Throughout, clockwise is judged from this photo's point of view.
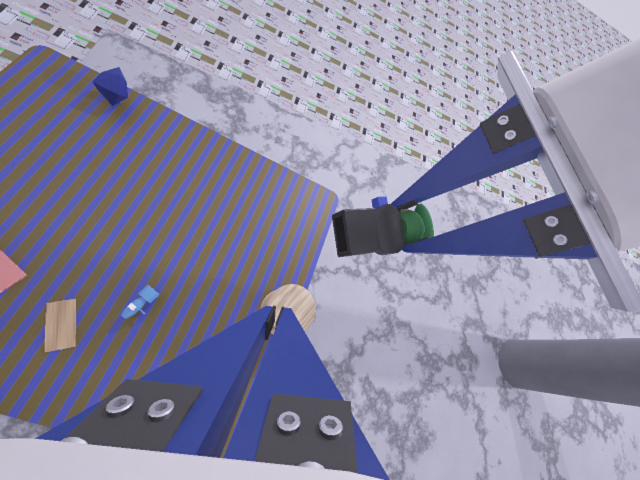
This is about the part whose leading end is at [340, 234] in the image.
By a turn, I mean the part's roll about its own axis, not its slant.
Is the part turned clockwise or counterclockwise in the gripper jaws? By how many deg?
Clockwise, 12°
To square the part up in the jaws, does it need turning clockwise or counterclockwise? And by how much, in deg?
Counterclockwise, 12°
